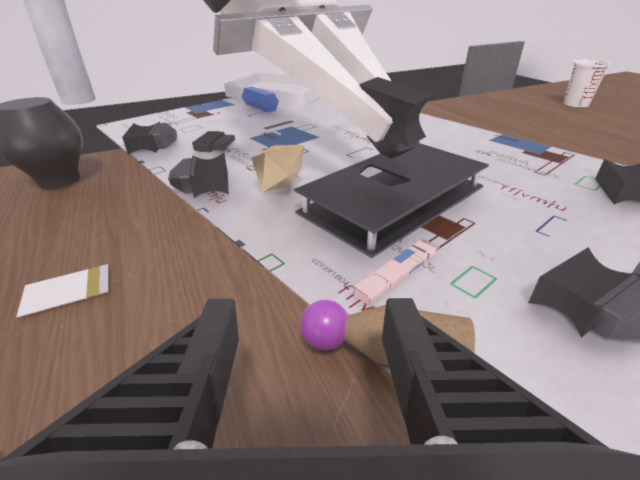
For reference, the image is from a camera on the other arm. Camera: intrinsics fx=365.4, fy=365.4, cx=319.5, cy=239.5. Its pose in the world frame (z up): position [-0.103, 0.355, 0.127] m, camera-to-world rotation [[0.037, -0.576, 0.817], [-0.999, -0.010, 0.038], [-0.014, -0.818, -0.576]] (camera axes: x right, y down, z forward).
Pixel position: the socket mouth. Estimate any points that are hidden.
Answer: (382,175)
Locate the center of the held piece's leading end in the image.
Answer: (388,153)
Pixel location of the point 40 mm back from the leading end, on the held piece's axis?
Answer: (394,92)
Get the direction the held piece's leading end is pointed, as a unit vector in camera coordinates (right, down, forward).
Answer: [0.04, 0.72, 0.69]
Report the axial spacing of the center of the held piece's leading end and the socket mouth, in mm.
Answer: 16 mm
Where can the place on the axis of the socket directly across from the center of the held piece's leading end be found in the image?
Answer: (384,152)
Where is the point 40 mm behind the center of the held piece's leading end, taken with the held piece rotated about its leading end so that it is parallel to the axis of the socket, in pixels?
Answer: (394,89)
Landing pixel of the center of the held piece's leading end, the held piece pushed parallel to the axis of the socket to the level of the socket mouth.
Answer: (385,176)
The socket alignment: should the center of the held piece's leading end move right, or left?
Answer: left
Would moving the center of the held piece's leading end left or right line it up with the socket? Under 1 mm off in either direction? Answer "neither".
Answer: left
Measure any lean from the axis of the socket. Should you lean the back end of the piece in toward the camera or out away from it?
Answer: away
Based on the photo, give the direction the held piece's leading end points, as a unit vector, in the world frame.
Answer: [0.15, -0.02, -0.99]
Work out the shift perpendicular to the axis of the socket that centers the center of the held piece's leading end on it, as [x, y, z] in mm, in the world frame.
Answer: [2.1, 2.2, 0.0]
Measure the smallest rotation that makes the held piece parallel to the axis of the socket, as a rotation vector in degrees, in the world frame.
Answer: [1, 8, 0]
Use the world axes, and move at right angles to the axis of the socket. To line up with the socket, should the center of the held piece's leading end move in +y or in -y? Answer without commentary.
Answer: +y
